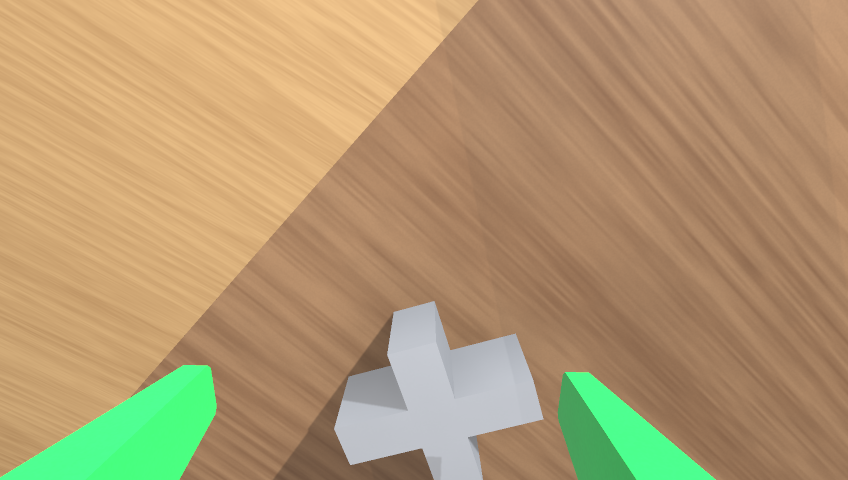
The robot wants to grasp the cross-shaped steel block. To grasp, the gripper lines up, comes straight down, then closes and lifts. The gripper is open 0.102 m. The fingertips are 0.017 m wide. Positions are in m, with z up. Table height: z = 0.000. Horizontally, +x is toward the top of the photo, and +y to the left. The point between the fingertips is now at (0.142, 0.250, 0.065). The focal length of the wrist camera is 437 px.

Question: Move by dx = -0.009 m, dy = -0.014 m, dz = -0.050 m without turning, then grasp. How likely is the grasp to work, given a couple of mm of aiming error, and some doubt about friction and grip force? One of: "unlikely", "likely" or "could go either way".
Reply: could go either way
